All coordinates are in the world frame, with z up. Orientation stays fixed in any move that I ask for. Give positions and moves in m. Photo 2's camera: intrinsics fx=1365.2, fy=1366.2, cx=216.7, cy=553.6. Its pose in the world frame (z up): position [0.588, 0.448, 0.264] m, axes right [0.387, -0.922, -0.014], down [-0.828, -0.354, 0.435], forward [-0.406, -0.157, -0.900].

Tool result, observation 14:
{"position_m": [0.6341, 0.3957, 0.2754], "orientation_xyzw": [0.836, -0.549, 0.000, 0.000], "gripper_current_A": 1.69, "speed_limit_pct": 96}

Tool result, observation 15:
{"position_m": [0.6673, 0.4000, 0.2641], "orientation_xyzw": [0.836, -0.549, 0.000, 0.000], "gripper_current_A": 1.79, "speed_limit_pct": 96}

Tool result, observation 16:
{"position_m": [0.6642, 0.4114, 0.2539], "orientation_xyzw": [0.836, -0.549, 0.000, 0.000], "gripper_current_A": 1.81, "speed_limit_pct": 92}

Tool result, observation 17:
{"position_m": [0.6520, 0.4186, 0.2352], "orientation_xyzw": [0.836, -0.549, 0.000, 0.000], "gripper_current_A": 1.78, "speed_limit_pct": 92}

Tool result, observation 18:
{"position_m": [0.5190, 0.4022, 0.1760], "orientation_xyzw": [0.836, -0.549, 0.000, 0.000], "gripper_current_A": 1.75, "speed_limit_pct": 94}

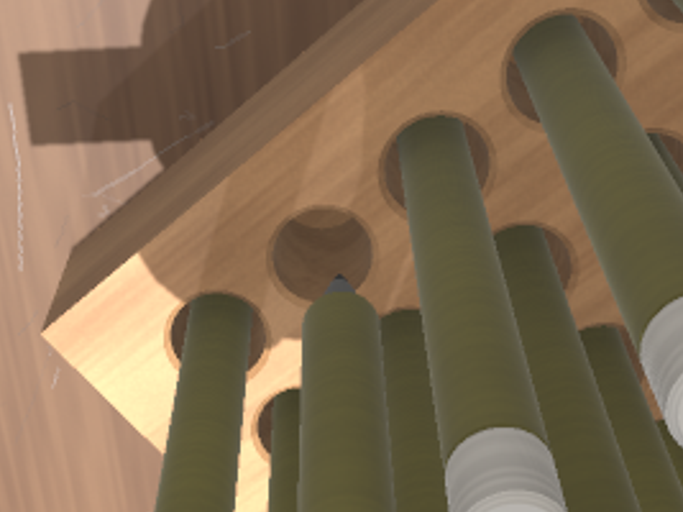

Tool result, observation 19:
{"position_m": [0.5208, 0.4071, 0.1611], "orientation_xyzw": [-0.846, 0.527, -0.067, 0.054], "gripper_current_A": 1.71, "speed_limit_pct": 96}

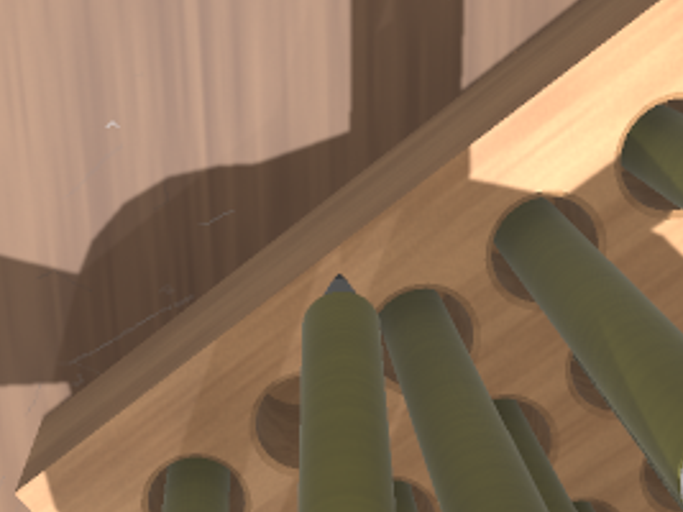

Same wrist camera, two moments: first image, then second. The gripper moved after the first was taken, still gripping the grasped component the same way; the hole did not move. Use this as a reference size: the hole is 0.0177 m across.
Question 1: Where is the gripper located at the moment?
[0.5208, 0.4071, 0.1611]
